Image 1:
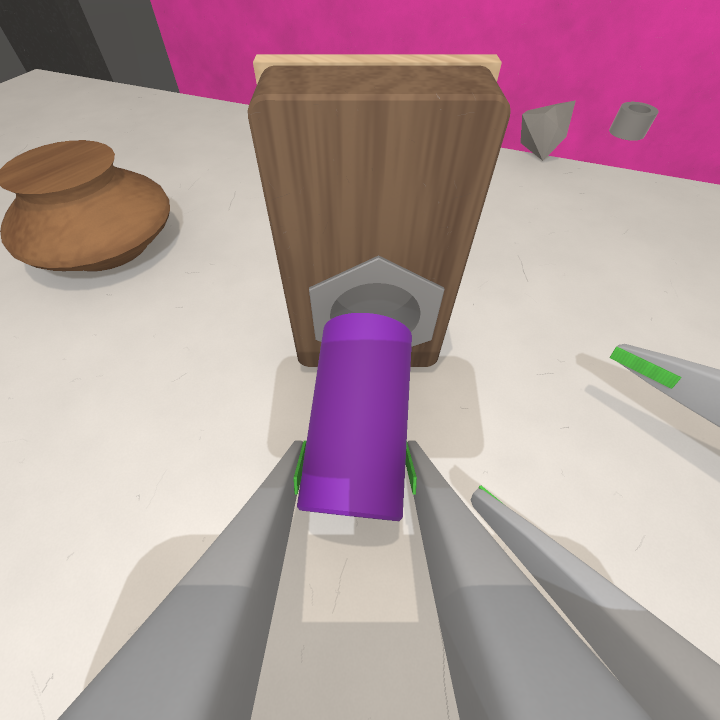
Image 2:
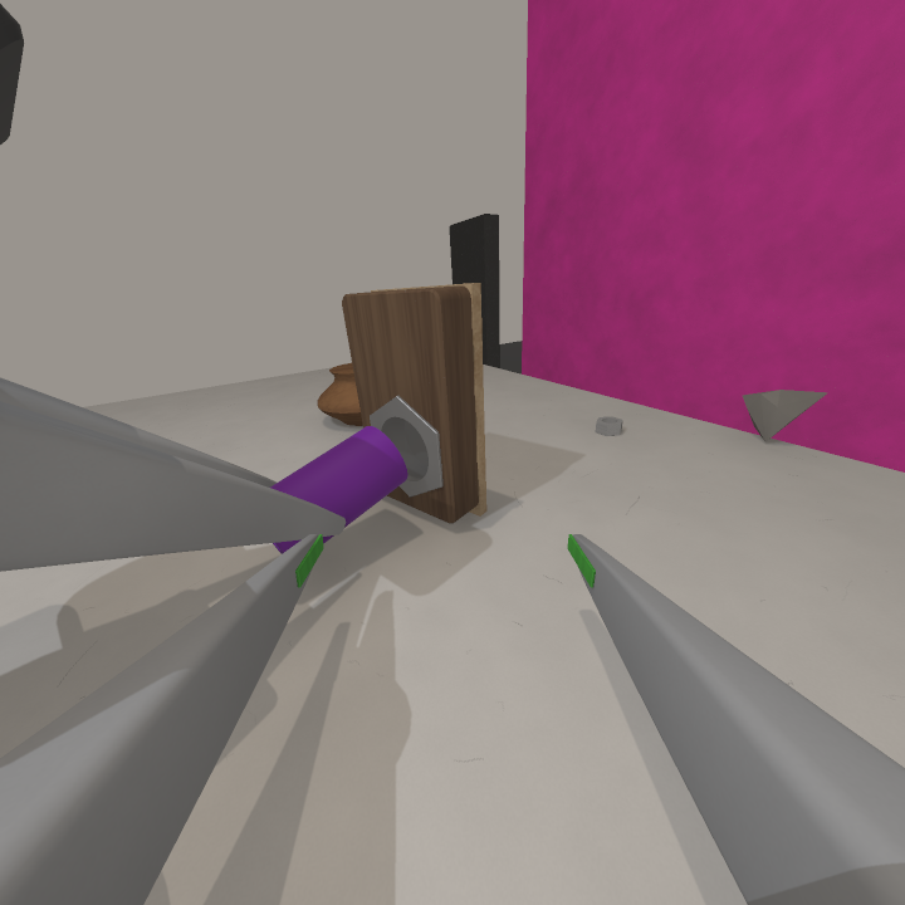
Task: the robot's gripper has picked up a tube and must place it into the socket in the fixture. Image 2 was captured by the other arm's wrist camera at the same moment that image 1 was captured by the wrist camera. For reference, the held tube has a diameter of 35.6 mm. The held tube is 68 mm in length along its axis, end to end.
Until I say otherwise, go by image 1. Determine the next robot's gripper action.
Tilt the tube's tail end 7 deg right and 13 deg closer to the camera, pivoting on its tip. Shift the tube 3.4 mm right. Then push it straight in.
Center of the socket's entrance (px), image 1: (375, 317)
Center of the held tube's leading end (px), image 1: (367, 335)
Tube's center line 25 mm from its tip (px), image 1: (361, 394)
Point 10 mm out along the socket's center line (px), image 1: (375, 335)
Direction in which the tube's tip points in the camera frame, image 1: [0.10, -0.92, 0.37]
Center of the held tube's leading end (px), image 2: (384, 454)
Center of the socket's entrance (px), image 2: (403, 450)
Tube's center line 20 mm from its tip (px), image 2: (354, 475)
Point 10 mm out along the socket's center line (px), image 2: (389, 456)
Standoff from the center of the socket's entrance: 10.3 mm
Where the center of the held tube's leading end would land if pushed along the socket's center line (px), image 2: (399, 448)
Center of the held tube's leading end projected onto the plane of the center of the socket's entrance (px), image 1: (366, 316)

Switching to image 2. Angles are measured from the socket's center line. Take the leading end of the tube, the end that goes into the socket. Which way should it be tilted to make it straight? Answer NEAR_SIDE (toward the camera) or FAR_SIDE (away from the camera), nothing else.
FAR_SIDE

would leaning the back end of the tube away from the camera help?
no
